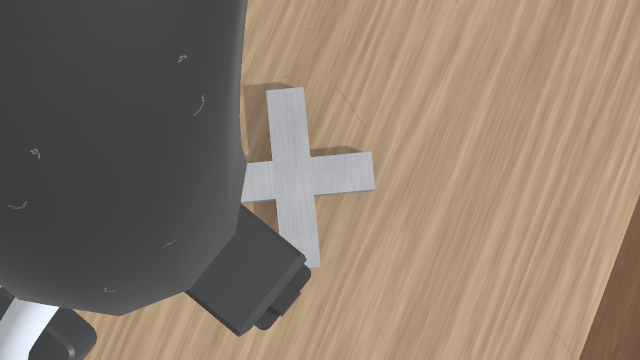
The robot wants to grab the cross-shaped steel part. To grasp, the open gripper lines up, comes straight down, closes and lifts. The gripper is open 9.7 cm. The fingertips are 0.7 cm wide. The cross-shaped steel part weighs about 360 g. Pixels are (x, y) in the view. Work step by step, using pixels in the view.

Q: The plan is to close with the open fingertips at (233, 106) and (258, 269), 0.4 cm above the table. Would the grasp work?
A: Way in: clear.
The fingers overlap it by 0.8 cm from their tips.
Width at the pads: 2.1 cm
Once gripped, the pads press on it head-on.
Weight: about 360 g
Center of mass: (293, 178), 2.8 cm horizontally from the middle of where it's gripped
The pads can hold that.
Answer: Yes.
